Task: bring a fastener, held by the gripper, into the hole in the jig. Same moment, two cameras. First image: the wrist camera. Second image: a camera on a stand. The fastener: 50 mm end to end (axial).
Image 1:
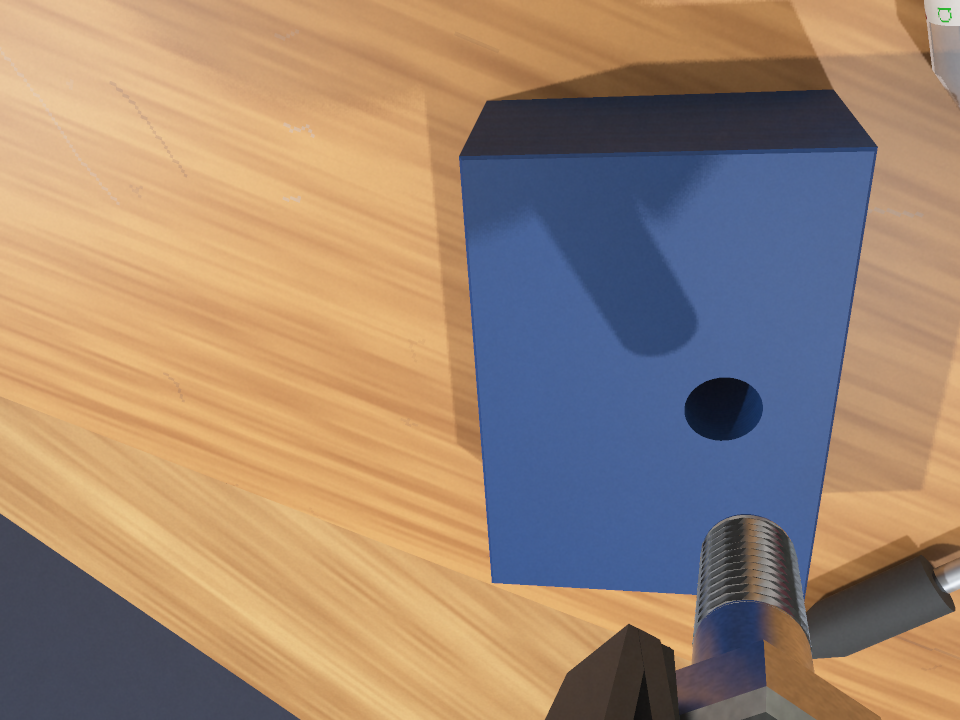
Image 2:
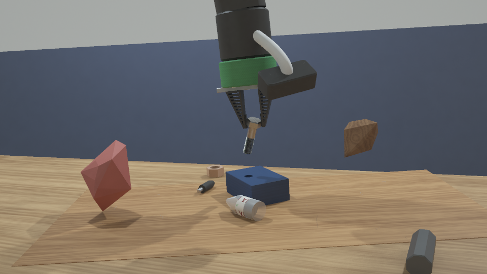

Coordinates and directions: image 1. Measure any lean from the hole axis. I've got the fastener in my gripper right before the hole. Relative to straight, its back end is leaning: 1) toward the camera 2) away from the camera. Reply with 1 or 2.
1

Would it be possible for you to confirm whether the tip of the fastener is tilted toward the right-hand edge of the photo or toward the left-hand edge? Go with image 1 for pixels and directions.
It is tilted toward the right-hand edge.

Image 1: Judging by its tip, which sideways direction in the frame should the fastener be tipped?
Left

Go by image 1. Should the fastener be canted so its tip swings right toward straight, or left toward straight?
Left
